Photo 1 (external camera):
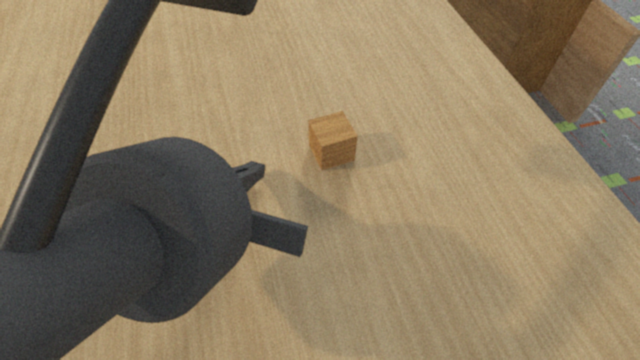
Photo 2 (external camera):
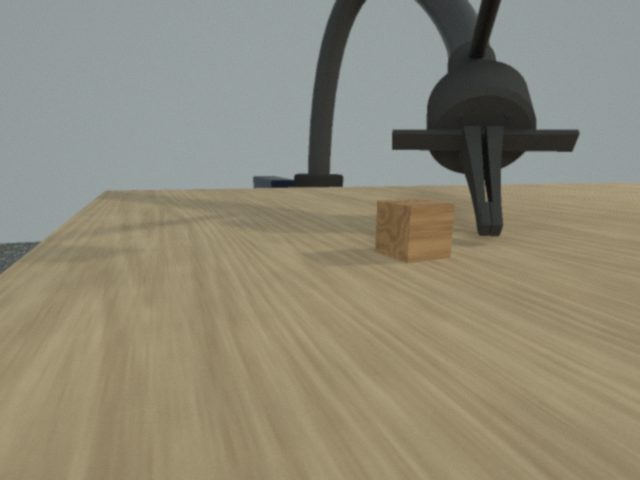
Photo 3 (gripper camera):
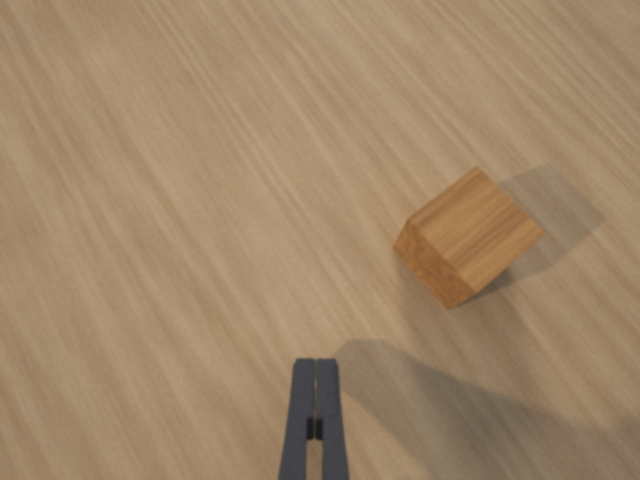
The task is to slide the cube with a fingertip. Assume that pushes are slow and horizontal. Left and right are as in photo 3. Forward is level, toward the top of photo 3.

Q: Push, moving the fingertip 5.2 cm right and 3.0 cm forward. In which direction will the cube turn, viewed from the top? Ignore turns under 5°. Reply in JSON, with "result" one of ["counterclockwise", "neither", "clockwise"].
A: {"result": "counterclockwise"}

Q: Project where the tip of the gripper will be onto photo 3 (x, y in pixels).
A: [470, 275]
